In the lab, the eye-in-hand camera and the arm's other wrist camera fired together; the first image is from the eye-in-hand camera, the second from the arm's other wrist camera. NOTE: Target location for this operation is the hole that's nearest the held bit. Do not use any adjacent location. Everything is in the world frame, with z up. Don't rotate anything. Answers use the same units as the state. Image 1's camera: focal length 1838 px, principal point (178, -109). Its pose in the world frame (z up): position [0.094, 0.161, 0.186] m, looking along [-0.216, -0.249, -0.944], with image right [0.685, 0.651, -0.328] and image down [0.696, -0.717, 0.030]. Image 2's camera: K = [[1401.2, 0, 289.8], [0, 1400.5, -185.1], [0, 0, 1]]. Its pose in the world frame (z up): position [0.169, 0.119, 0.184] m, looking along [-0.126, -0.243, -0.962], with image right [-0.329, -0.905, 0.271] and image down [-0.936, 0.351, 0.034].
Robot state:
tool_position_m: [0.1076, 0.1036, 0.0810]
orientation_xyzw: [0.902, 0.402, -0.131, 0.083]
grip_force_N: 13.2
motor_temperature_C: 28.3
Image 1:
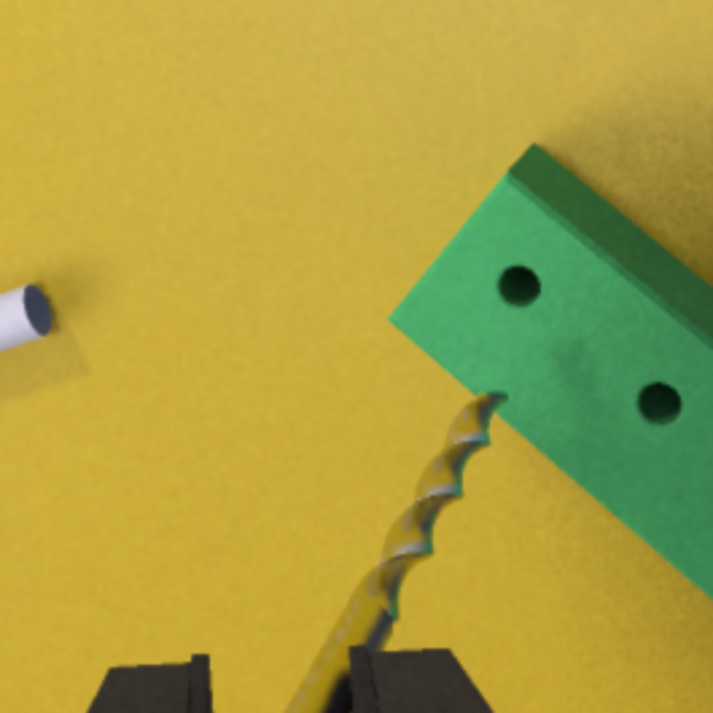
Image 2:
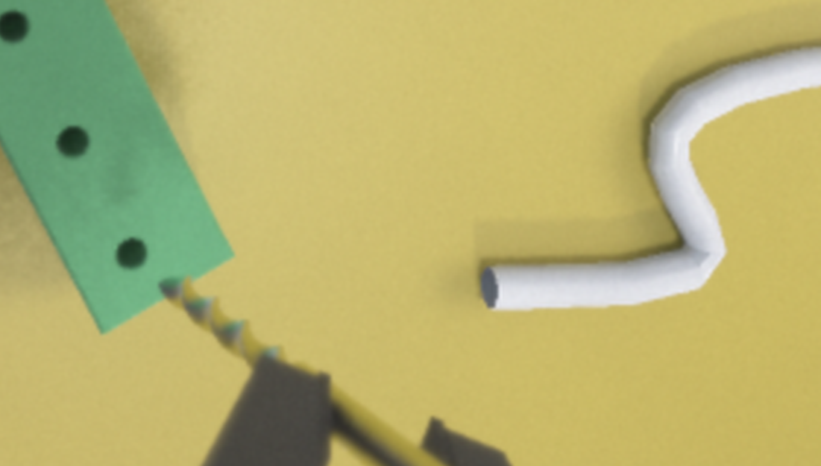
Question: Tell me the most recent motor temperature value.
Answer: 28.3 C

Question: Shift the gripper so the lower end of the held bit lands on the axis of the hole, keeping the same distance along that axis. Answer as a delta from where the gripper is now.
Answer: [-0.0034, 0.0023, 0.0000]
